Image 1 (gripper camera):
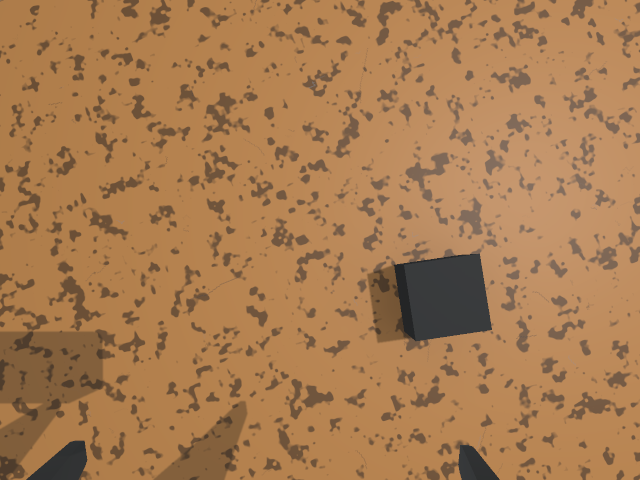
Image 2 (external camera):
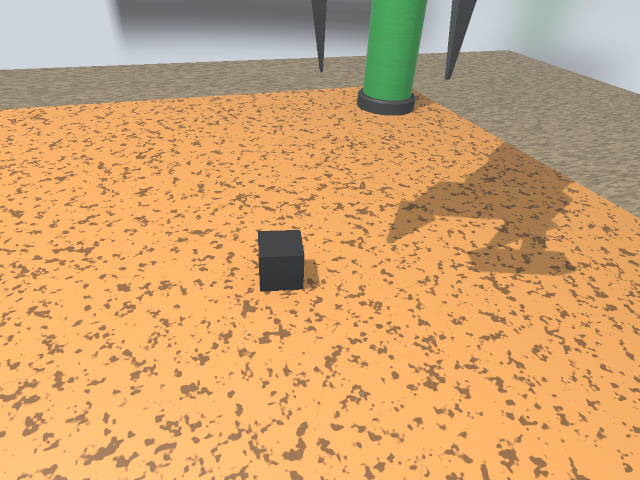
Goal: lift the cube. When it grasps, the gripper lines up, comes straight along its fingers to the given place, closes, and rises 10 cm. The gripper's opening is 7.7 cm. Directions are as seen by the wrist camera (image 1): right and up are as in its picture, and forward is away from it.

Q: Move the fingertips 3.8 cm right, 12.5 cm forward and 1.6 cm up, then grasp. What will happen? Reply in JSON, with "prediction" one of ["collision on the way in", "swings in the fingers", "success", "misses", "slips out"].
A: {"prediction": "collision on the way in"}

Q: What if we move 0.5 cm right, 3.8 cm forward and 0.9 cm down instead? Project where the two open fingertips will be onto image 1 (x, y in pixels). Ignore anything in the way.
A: [163, 428] and [441, 431]

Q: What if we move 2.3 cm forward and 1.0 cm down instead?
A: [125, 453] and [435, 457]

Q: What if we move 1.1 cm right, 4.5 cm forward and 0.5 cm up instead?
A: [190, 373] and [456, 376]
